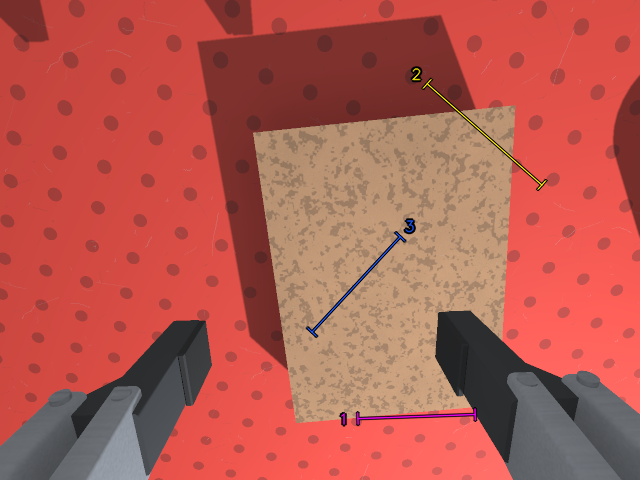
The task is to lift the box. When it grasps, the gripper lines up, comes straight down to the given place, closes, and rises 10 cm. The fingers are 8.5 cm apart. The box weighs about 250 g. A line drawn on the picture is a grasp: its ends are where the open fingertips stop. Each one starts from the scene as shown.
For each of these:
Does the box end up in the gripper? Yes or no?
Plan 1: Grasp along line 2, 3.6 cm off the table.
No
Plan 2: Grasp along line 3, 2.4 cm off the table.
No
